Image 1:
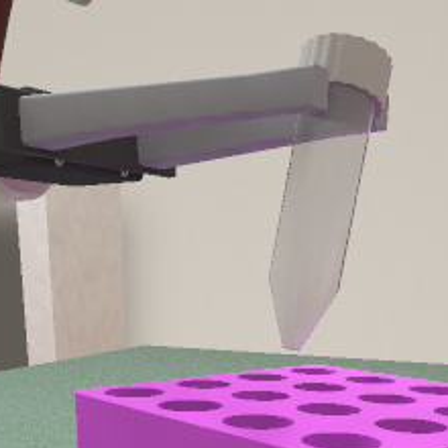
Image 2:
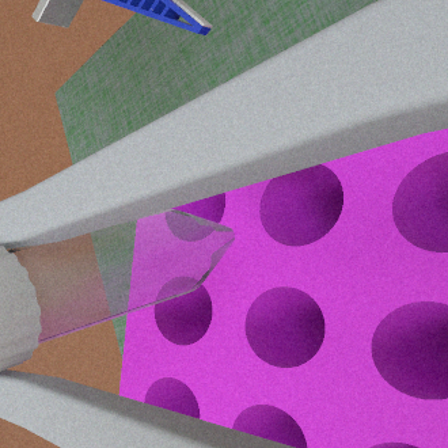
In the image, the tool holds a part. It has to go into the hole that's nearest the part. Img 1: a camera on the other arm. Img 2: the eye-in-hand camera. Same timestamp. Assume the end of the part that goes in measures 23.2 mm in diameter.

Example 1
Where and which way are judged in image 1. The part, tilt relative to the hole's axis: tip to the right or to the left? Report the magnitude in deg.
Left, 9.2°
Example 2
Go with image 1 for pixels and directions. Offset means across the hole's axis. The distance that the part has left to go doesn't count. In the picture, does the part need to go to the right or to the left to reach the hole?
It needs to go to the left.
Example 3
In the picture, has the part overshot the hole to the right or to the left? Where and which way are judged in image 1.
It has overshot to the right.
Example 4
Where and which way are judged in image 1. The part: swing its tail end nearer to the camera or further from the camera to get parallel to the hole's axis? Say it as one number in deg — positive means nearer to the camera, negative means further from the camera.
11.2
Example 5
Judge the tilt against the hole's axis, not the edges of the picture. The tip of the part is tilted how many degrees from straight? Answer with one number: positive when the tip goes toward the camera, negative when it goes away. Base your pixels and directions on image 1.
+11.2°
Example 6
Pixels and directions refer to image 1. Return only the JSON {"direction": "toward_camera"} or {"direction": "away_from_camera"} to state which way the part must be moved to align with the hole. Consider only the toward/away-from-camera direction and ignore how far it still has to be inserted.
{"direction": "toward_camera"}
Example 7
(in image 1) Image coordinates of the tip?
[291, 348]
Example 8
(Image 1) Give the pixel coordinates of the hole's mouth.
[257, 421]
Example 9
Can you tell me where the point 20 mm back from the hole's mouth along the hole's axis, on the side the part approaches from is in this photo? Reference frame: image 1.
[259, 360]
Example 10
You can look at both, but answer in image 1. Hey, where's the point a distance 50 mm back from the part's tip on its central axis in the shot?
[321, 191]
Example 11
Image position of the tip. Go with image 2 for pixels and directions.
[225, 236]
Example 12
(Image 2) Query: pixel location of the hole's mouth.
[299, 204]
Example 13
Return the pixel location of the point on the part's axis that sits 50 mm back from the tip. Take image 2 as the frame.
[89, 277]
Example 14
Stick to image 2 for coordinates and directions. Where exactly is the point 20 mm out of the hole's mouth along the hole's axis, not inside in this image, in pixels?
[252, 199]
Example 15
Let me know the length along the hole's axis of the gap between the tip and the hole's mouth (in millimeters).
23 mm
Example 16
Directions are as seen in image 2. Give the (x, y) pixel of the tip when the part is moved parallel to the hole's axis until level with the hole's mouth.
[280, 240]
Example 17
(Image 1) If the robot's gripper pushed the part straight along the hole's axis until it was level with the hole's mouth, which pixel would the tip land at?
[288, 419]
